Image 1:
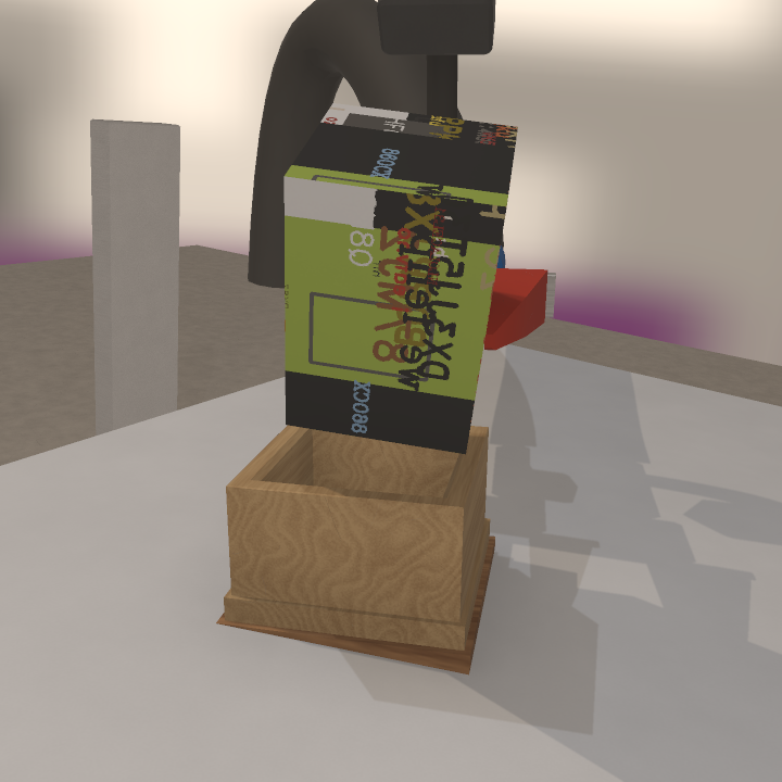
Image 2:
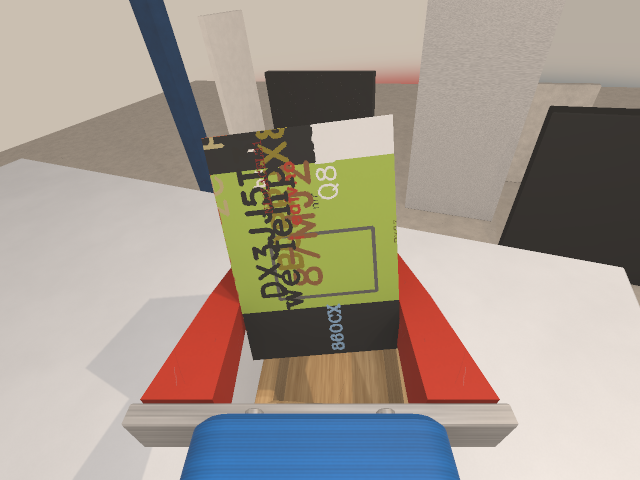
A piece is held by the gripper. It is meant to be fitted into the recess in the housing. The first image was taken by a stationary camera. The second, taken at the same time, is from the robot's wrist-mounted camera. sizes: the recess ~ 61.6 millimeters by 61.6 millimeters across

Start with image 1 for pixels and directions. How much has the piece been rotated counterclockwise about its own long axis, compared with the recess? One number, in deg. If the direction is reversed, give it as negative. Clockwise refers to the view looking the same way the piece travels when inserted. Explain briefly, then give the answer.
Across its leading end, its midline runs from (307, 372) to (474, 399)
Matched to the recess, that would run from (308, 370) to (473, 402)
So it's rolled about 3° counterclockwise
Answer: +3
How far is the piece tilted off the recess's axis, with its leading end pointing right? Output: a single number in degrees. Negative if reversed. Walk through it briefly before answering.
Leading end at (390, 385)
50 mm back along its center line: (401, 258)
If it were straight, that would be at (391, 241)
The difference has a component of 9.1 px right
At about 3.1 px/mm, that's 9.1 / 3.1 = 2.9 mm
Its tail end leans asin(2.9 / 50) = 3° that way, so its leading end points left
Answer: -3
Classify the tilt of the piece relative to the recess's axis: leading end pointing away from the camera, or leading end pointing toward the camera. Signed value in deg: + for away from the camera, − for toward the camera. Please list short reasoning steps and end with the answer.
If it were straight, the piece would be seen about 74° from end-on
It's seen about 53° from end-on
Its tail end leans 74 - 53 = 21° toward the camera, so its leading end points away from the camera
Answer: +21
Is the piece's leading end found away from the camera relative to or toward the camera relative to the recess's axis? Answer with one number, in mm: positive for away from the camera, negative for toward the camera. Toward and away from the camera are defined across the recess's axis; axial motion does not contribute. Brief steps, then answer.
Image 1: leading end at (390, 385), recess at (369, 453)
Image 2: leading end at (326, 312), recess at (338, 342)
Let g be the gap along the axis, d the offset away from image 1's camera, and s the offset to the right in image 1
s ≈ 7.1 mm
In image 1 it looks 23.4 mm out along the axis: 0.93 g + 0.36 d = 23.4
In image 2 it looks 13.2 mm out along the axis: 0.53 g - 0.82 d - 0.23 s = 13.2
Solving: g = 25.7 mm, d = -1.5 mm
Answer: -1.5
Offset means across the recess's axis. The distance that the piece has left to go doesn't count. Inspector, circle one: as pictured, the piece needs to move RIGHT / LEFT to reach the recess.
Left
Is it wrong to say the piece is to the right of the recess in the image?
No
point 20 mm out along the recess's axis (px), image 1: (369, 400)
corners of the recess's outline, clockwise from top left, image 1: (312, 420), (465, 431), (441, 495), (257, 478)
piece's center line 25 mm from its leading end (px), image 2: (320, 266)
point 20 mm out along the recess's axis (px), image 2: (340, 320)
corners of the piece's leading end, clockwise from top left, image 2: (275, 288), (377, 279), (400, 348), (253, 360)
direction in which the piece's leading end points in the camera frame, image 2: [0.12, 0.94, 0.33]
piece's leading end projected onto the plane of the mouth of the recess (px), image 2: (325, 342)
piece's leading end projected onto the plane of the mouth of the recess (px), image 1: (389, 454)
